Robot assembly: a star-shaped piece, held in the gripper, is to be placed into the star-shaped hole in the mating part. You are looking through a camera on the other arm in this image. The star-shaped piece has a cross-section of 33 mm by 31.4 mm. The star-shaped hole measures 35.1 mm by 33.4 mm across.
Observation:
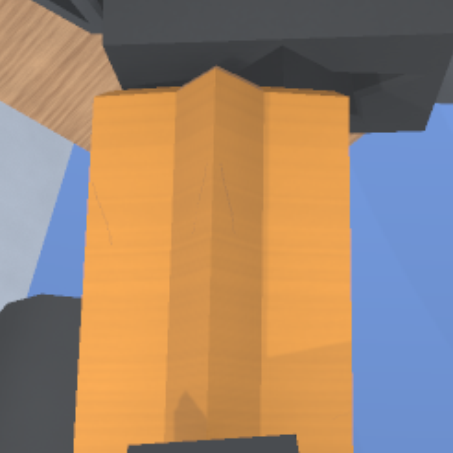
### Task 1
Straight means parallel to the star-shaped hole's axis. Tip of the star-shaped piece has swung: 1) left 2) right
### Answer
2
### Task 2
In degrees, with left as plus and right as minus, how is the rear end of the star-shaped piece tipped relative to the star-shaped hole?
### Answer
+2°
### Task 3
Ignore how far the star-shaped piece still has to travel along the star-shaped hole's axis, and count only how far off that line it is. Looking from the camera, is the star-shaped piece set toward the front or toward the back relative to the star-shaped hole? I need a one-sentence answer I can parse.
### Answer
It is set toward the front.
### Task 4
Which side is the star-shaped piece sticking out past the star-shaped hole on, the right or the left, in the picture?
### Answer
left
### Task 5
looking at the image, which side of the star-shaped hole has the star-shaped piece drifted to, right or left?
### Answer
left
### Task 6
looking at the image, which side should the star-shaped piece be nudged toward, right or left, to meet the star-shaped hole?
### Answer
right
